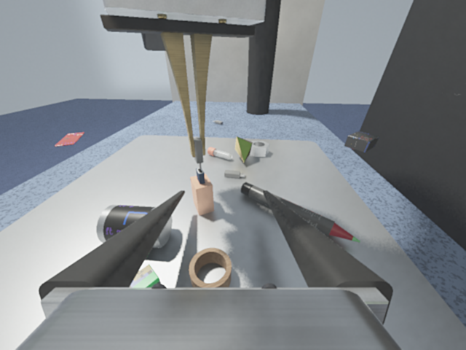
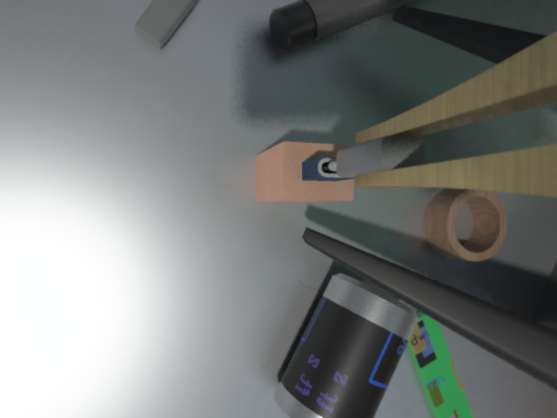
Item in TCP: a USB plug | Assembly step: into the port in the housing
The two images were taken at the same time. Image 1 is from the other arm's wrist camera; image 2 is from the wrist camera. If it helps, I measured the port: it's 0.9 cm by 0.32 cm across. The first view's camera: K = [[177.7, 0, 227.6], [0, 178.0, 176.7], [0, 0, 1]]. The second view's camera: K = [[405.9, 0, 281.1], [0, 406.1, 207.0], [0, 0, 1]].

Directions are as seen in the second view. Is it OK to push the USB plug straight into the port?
Yes. It's lined up and straight, so slide it straight in.

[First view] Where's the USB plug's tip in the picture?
(199, 167)

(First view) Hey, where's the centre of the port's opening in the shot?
(200, 170)

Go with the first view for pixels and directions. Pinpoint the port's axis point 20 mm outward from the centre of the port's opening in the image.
(198, 152)

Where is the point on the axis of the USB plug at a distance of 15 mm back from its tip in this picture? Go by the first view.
(198, 153)

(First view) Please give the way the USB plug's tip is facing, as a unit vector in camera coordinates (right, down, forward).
[0.00, 0.84, 0.55]

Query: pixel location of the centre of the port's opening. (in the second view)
(336, 168)

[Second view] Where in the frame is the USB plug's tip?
(342, 166)

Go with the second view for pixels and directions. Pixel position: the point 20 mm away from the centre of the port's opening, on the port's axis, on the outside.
(372, 160)

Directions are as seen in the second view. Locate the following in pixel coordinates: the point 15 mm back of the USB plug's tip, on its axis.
(369, 160)

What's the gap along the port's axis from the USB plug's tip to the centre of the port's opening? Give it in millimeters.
3.8 mm

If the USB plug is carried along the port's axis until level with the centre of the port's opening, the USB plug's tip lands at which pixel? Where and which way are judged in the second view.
(336, 168)

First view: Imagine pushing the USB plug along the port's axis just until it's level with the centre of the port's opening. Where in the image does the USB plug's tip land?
(200, 170)
